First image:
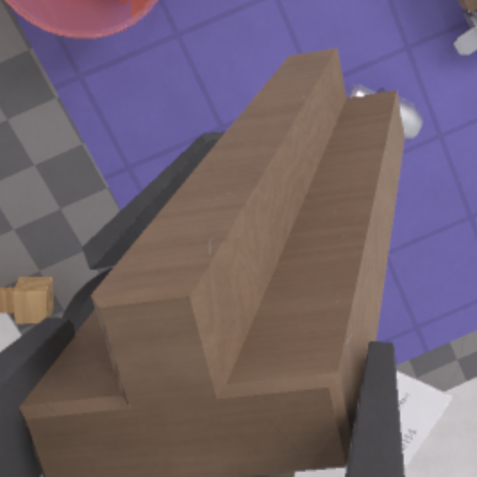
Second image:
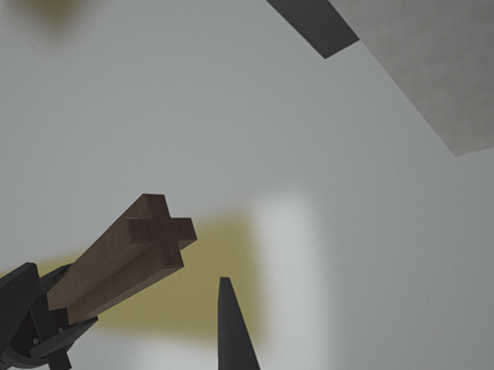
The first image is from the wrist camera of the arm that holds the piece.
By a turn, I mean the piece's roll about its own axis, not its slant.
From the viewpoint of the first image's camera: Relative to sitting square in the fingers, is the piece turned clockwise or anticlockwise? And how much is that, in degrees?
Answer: anticlockwise, 12 degrees
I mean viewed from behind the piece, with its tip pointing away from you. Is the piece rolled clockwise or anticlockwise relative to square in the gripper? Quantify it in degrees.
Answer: anticlockwise, 12 degrees
